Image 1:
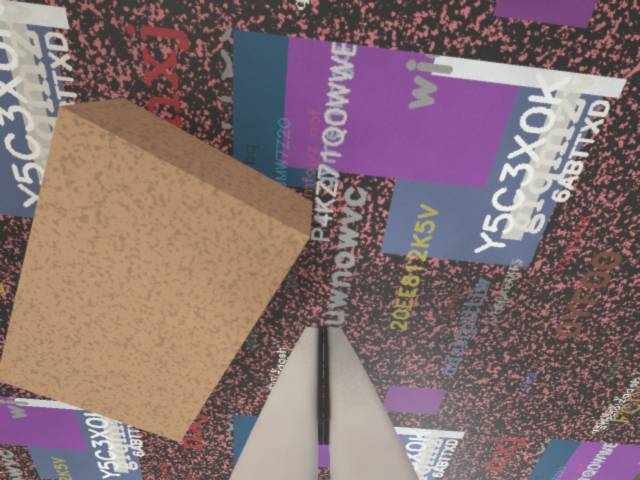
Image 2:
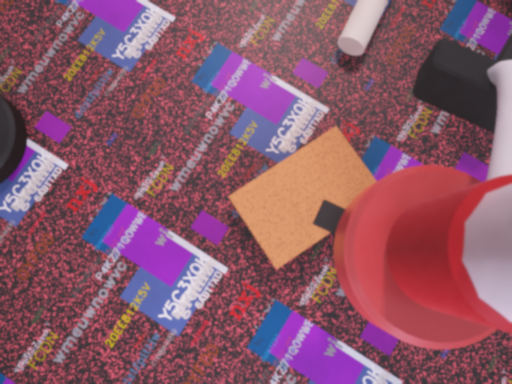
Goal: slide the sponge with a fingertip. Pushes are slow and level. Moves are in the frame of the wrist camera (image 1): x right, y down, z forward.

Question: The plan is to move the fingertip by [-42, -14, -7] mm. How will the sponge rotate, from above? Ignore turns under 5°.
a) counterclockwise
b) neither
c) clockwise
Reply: b
